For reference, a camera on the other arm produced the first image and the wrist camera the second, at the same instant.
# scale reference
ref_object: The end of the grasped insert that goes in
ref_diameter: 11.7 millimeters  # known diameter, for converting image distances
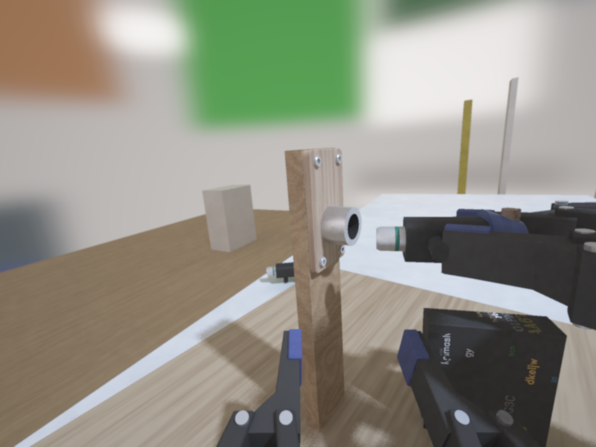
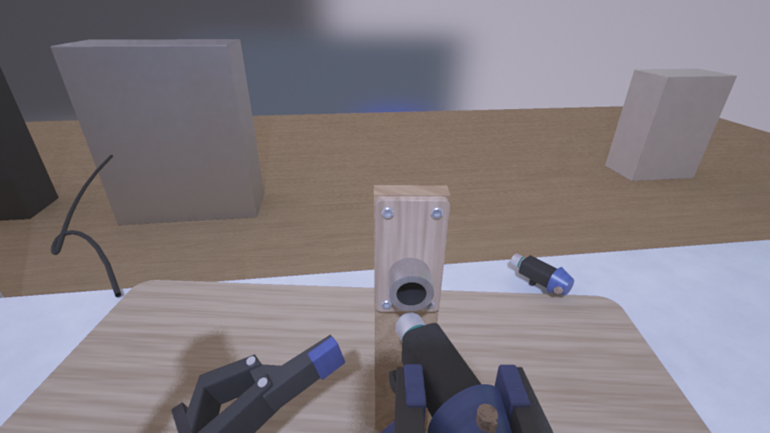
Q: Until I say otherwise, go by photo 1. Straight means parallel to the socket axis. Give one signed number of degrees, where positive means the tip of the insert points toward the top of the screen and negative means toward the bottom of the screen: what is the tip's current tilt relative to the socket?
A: -6
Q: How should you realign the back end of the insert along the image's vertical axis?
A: Tilt it down
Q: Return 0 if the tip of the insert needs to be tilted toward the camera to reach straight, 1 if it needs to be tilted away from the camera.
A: 1
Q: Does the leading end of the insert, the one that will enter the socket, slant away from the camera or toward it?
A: toward
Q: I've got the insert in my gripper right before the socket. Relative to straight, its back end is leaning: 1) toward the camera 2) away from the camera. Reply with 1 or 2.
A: 2
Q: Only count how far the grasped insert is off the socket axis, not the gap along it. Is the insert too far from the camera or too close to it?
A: Too close to the camera, by 1.4 mm.
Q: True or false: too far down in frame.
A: True
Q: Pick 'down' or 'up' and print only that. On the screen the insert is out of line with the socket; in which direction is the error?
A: down
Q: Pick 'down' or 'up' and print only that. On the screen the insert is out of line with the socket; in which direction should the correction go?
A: up
